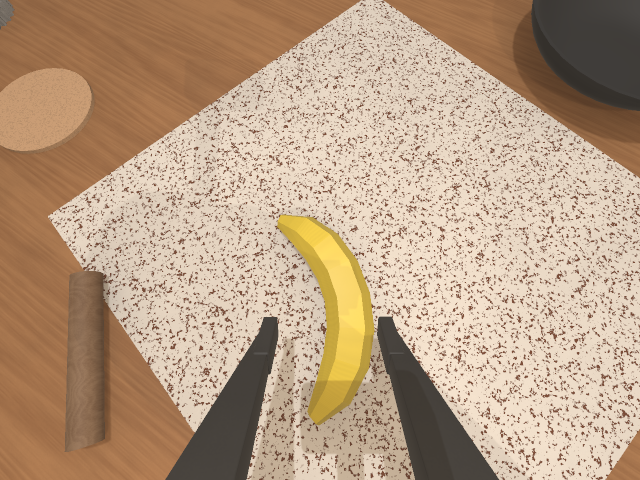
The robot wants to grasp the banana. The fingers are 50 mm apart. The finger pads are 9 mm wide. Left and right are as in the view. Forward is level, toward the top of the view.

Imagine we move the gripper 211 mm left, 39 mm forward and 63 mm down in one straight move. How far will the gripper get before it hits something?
About 142 mm

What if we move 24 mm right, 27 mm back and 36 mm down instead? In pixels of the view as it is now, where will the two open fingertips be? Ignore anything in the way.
(325, 376) and (410, 376)

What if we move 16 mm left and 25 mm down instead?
(256, 327) and (341, 327)
